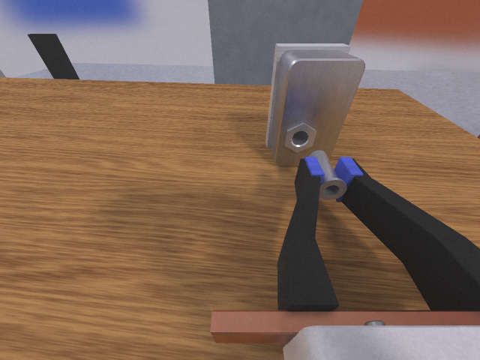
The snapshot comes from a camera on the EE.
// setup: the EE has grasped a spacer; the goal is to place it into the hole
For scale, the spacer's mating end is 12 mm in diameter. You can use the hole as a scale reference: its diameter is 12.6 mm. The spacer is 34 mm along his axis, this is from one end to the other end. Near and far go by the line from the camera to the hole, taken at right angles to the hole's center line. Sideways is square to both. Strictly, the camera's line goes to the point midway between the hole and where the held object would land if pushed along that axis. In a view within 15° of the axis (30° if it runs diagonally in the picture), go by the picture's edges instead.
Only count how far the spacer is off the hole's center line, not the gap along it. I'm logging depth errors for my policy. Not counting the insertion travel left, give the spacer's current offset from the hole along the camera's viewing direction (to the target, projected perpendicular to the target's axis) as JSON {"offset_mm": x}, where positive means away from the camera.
{"offset_mm": 6}

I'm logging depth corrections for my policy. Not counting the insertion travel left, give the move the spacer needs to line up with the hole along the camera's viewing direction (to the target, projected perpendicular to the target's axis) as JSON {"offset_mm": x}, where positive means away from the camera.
{"offset_mm": -6}

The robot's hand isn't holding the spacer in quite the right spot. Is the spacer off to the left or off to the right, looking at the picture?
It's off to the right.

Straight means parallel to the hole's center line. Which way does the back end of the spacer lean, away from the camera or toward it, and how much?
Toward the camera, 2.9 degrees.

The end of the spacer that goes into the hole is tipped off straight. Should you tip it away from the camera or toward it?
toward

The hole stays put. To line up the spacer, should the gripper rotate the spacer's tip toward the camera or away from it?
Rotate the tip 2.9° toward the camera.

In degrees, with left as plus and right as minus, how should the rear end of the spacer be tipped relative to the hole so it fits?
-2.2°
